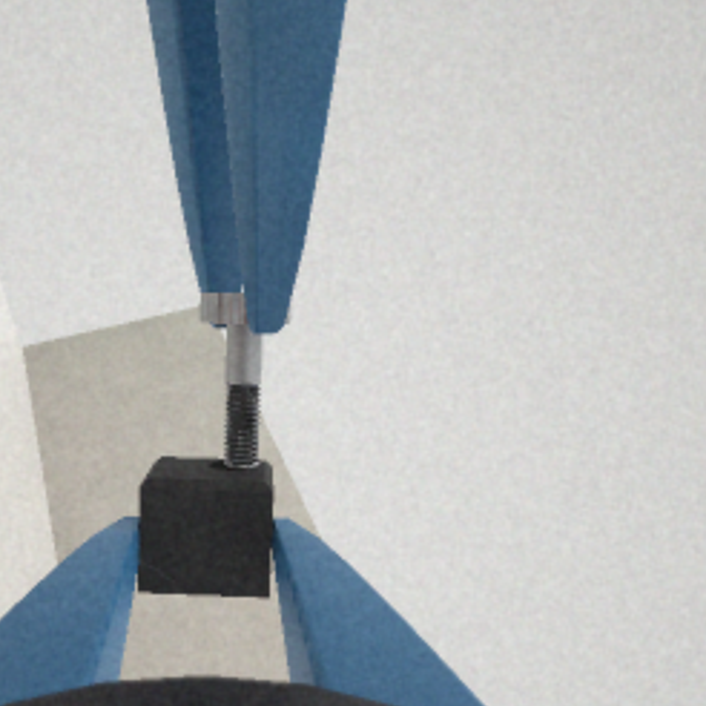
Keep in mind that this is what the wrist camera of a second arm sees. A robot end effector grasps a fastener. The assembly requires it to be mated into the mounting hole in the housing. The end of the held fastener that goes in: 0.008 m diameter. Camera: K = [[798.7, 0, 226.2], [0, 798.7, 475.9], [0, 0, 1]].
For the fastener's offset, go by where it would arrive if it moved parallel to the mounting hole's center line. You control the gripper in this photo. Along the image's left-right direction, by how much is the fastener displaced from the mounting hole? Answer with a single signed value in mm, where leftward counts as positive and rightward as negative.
-3.0 mm
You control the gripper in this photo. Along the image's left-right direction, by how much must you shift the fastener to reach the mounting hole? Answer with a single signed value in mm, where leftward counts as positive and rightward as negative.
+3.0 mm
